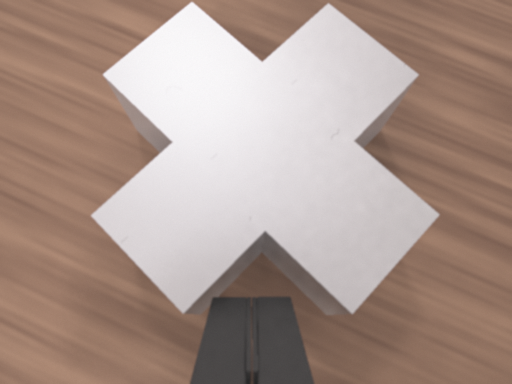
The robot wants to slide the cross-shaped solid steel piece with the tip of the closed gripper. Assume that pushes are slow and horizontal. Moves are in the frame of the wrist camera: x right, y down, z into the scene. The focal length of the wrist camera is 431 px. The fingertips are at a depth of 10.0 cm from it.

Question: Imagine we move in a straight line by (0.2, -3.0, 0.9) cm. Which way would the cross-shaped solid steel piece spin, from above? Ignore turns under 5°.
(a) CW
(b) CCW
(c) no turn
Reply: c

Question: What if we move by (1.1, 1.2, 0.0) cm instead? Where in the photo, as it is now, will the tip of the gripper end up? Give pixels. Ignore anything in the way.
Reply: (300, 380)

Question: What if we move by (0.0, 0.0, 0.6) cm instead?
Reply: (252, 321)

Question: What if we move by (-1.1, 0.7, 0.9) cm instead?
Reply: (209, 345)

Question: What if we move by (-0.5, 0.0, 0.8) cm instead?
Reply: (230, 319)

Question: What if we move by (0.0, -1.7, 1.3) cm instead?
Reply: (252, 247)
